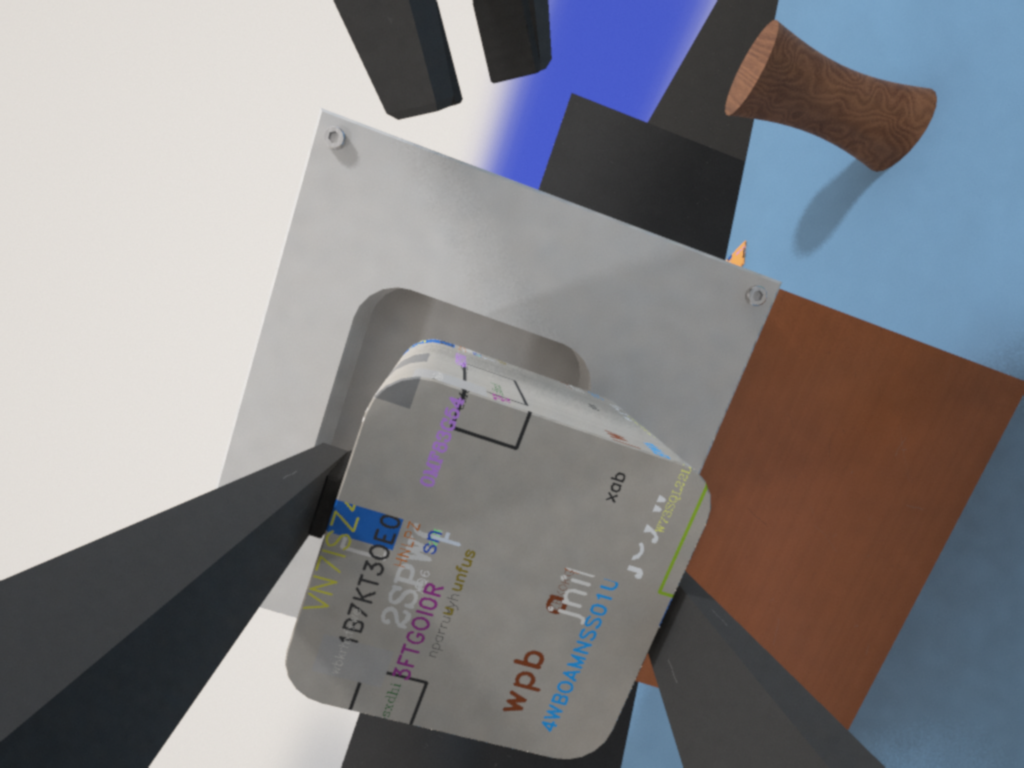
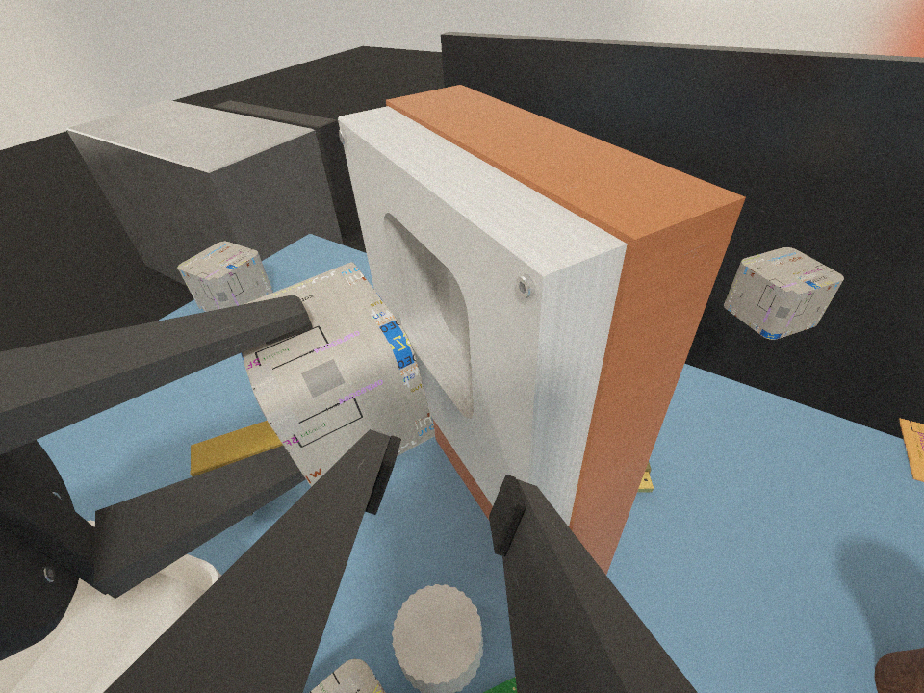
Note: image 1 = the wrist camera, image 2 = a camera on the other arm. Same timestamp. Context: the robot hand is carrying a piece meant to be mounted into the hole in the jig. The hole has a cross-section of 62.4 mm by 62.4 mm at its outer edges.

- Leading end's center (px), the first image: (486, 477)
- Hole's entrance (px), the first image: (448, 432)
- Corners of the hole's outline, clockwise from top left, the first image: (366, 274), (604, 358), (521, 573), (297, 503)
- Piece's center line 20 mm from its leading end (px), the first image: (490, 514)
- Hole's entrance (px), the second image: (427, 317)
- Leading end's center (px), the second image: (393, 349)
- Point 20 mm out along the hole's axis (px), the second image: (375, 337)
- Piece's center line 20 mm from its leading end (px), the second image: (343, 373)
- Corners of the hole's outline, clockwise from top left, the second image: (379, 202), (466, 286), (474, 430), (403, 335)
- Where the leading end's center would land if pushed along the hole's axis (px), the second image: (426, 336)
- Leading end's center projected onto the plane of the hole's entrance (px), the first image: (487, 459)

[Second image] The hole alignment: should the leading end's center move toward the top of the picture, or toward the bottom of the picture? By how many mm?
7 mm up

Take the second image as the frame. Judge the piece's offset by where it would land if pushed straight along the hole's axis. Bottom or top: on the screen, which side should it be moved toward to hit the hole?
top

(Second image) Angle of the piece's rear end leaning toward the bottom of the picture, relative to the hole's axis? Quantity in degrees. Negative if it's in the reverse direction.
3

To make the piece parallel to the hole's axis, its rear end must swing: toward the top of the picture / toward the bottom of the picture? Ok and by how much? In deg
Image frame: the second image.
3 deg up

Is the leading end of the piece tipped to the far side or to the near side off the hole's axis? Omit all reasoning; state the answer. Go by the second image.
Near side

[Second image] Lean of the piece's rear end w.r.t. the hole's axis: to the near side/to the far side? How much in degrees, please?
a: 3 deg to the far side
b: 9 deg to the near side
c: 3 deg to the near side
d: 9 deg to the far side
a

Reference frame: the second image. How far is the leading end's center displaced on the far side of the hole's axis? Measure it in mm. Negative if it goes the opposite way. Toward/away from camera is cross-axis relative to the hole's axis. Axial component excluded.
11
